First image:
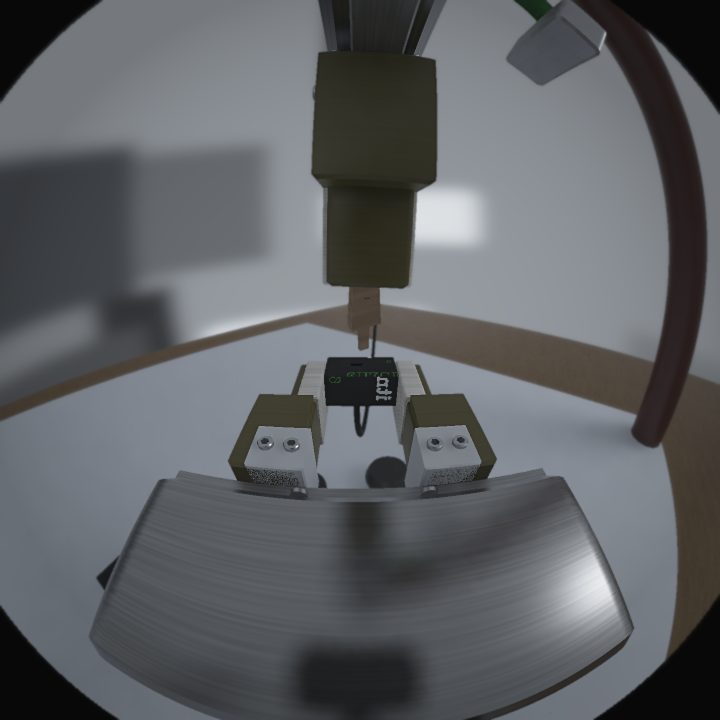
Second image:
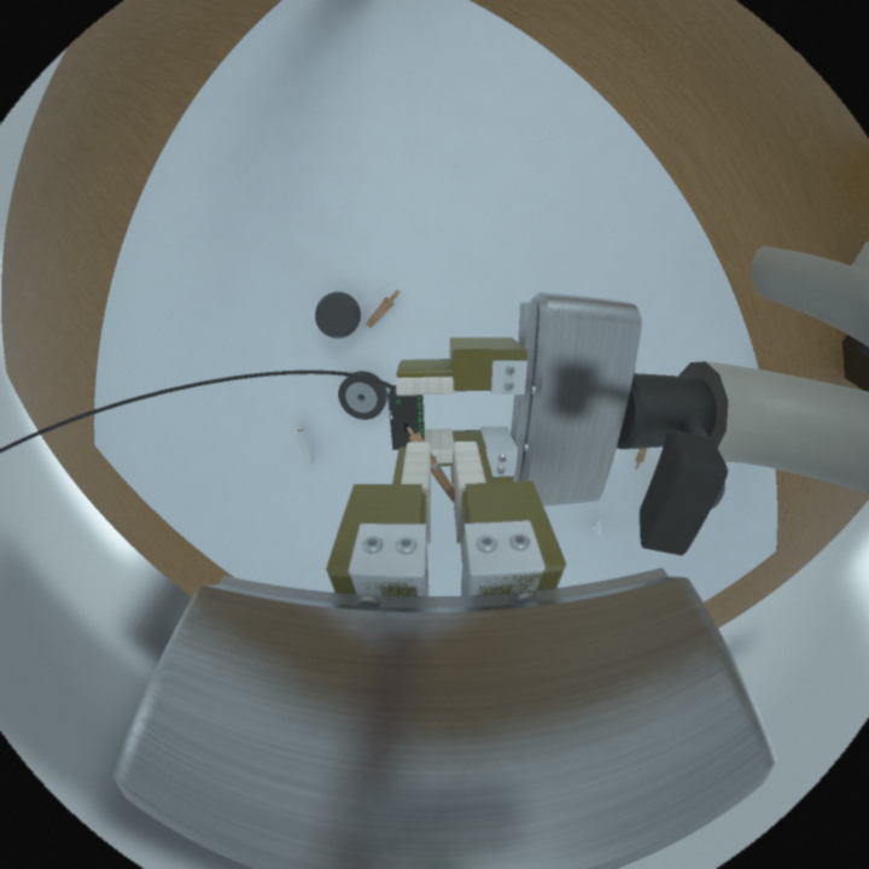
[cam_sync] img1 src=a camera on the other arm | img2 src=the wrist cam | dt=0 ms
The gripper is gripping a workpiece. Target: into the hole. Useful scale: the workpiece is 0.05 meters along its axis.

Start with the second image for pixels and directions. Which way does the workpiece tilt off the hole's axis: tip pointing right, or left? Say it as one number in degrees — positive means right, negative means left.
-21
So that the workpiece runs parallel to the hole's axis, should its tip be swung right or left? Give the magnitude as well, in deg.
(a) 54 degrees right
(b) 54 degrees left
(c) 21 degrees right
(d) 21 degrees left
c
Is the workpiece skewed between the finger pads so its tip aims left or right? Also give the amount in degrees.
Left, 21 degrees
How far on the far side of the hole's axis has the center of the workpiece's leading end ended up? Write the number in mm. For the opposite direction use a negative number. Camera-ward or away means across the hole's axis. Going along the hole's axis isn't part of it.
-3.5
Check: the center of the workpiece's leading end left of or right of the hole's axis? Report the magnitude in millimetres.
Right, 2.2 mm
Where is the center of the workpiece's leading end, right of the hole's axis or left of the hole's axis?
Right
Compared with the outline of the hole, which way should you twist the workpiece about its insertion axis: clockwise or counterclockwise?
Twist it clockwise.
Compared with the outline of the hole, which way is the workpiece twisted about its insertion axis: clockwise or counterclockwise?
It's twisted counterclockwise.
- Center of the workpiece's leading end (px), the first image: [363, 348]
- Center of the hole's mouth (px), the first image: [356, 364]
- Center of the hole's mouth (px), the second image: [406, 427]
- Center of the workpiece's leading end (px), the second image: [410, 431]
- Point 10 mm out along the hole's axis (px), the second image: [404, 437]
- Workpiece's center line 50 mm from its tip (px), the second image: [452, 493]
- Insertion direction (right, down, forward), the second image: [0.01, -0.46, 0.89]
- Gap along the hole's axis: 9.2 mm
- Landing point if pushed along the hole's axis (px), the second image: [411, 422]
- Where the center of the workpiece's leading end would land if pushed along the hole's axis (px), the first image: [363, 367]
